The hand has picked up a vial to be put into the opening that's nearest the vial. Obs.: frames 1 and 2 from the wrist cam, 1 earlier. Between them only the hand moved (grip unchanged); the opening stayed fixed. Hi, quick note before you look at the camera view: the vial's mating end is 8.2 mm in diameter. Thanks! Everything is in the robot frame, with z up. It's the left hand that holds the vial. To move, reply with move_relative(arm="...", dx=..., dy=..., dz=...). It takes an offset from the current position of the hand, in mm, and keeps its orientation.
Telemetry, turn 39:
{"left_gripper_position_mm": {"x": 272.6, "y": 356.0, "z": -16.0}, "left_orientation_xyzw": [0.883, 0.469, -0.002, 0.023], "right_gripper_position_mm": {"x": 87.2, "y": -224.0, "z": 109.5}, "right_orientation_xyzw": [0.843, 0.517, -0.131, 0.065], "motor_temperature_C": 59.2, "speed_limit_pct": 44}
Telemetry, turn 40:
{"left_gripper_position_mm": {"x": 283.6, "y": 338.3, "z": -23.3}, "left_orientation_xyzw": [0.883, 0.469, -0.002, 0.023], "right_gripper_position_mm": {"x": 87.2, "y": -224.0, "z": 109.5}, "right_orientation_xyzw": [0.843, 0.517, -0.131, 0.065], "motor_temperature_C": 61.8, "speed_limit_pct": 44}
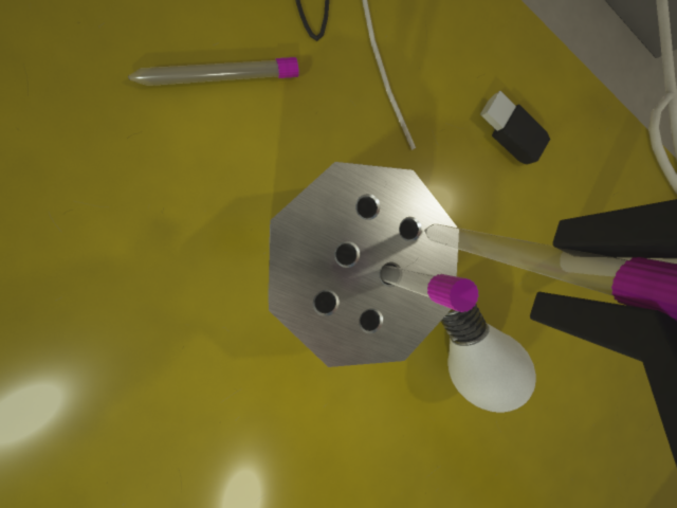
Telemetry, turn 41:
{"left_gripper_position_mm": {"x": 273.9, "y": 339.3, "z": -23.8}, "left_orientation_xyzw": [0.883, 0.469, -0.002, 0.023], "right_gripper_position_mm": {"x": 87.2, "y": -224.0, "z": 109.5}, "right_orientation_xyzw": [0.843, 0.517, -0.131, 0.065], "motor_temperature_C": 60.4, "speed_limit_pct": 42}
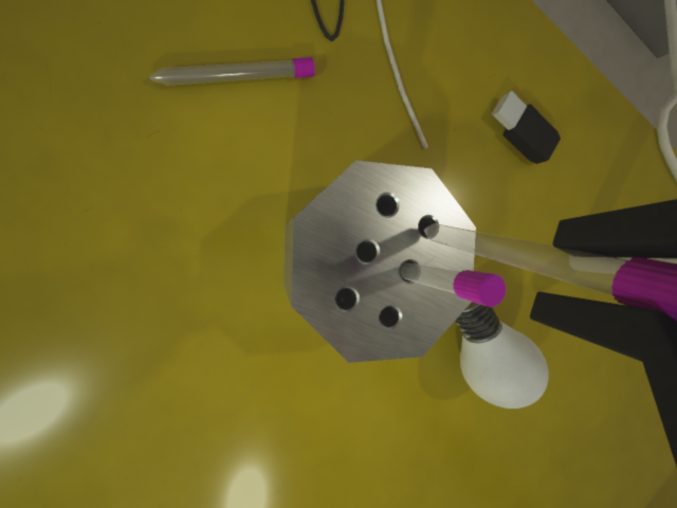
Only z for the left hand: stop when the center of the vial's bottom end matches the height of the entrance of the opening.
move_relative(arm="left", dx=0.0, dy=0.0, dz=-1.5)
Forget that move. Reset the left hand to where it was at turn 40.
move_relative(arm="left", dx=9.7, dy=-1.0, dz=0.5)
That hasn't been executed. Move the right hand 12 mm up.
move_relative(arm="right", dx=0.0, dy=0.0, dz=12.0)
